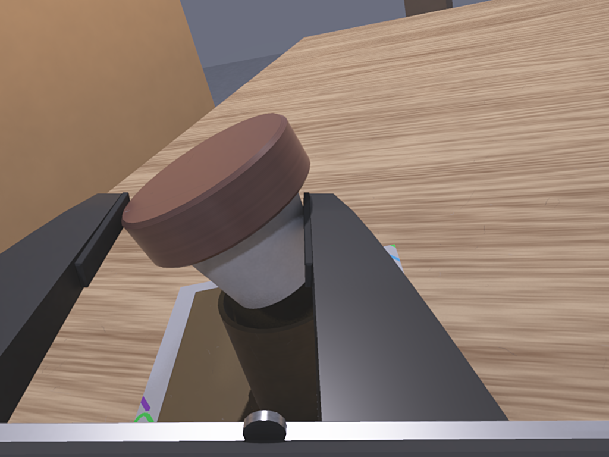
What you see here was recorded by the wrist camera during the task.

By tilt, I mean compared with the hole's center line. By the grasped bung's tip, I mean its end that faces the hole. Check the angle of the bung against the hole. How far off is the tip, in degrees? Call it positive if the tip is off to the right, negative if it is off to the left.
+15°
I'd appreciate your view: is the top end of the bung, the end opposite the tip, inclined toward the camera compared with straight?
No
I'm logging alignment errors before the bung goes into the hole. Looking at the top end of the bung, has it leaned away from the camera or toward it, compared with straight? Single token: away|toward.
away
